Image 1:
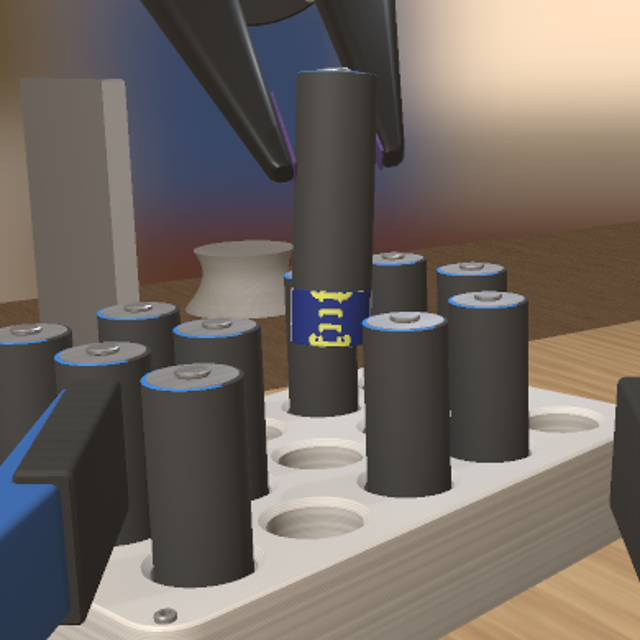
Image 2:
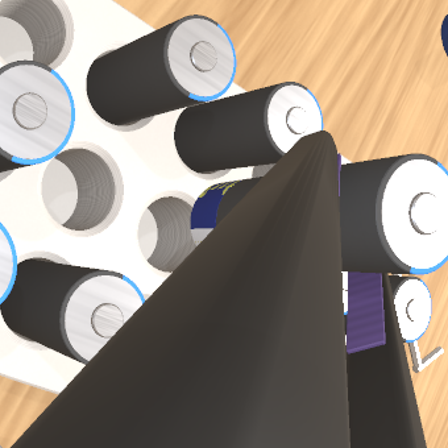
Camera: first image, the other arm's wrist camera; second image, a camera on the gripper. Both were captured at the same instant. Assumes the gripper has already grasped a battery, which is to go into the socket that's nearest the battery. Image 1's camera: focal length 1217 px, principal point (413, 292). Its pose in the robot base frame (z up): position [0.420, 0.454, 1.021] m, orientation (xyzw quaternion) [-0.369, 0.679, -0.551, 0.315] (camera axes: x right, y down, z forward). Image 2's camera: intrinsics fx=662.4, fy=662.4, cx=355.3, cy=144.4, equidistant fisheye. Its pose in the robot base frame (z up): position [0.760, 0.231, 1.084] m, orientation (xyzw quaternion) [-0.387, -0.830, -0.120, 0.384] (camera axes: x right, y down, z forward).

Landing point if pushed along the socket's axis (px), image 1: (334, 451)
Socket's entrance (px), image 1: (320, 453)
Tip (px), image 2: (226, 223)
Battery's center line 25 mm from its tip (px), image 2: (279, 221)
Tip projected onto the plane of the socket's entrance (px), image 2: (166, 224)
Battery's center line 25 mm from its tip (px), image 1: (332, 247)

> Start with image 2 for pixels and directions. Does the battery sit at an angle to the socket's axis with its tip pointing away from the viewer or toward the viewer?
Away

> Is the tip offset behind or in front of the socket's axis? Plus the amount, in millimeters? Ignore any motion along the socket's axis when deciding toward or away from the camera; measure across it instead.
2.4 mm in front

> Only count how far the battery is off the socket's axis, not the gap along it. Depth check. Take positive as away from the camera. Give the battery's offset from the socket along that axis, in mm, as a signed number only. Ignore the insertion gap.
-2.4
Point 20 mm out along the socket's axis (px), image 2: (212, 235)
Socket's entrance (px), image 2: (174, 234)
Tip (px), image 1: (330, 342)

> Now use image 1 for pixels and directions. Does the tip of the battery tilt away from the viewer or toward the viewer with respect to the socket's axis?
Toward
